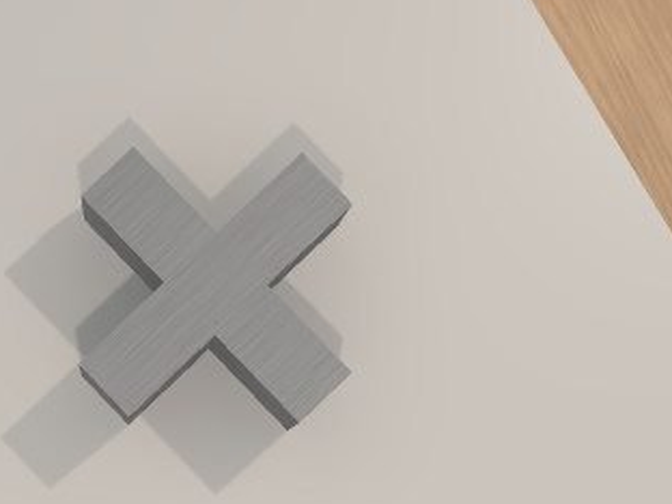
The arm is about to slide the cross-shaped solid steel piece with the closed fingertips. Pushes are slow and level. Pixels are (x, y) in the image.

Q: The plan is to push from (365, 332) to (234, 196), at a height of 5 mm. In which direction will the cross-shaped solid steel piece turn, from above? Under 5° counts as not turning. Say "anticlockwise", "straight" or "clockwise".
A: anticlockwise
